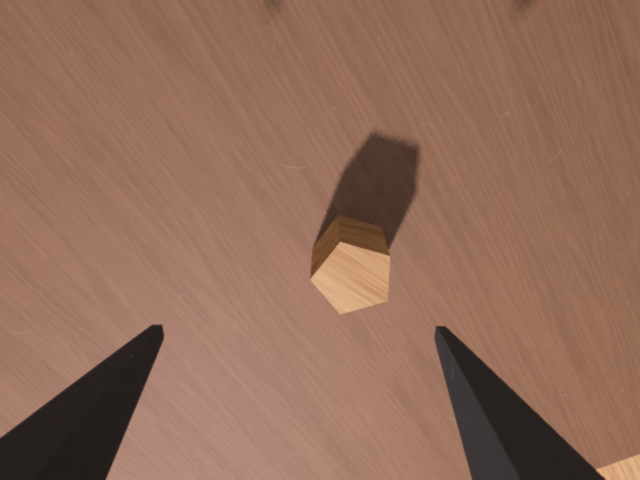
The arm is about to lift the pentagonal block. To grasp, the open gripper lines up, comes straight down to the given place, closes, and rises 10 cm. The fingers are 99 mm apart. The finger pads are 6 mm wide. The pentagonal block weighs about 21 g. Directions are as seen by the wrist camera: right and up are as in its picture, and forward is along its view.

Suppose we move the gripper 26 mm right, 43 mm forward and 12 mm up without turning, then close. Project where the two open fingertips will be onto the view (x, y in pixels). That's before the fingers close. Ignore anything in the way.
(251, 285) and (466, 286)

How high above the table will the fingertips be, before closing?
40 mm

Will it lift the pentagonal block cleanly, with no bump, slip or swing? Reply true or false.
false

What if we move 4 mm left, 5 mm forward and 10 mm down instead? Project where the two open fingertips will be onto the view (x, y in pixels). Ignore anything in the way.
(155, 355) and (419, 357)

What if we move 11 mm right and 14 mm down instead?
(192, 368) and (464, 370)

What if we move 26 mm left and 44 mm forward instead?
(141, 310) and (354, 312)

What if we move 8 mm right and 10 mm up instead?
(186, 301) and (458, 303)

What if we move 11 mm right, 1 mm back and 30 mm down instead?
(193, 414) and (467, 416)

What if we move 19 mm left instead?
(110, 330) and (381, 331)

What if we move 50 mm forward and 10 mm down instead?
(200, 330) and (407, 331)

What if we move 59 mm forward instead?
(205, 306) and (404, 307)
